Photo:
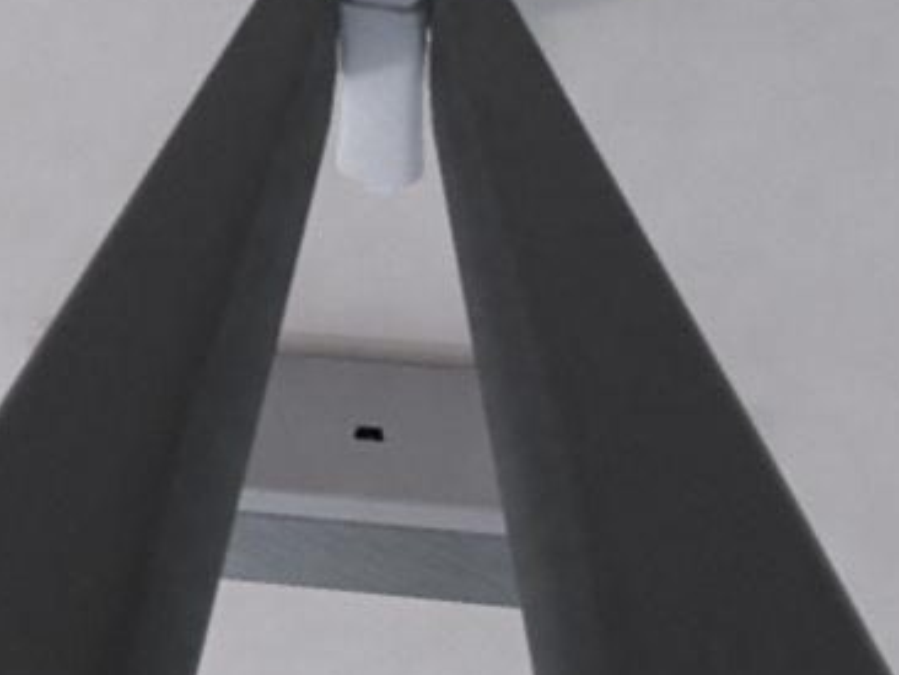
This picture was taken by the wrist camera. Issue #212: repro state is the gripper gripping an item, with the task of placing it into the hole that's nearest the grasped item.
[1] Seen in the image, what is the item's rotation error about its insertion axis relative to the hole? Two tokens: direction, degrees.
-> clockwise 8.7
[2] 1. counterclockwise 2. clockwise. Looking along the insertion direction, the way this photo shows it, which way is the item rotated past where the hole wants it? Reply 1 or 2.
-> 2
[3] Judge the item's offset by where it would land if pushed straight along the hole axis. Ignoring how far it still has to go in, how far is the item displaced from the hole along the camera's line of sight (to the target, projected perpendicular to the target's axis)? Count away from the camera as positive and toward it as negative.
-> +1.1 mm
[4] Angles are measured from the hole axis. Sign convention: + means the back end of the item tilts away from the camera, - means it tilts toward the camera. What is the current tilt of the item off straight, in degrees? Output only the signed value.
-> +5.7
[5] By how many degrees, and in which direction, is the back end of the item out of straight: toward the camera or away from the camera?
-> 5.7°, away from the camera
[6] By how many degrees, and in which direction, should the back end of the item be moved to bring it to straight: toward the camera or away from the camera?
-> 5.7°, toward the camera
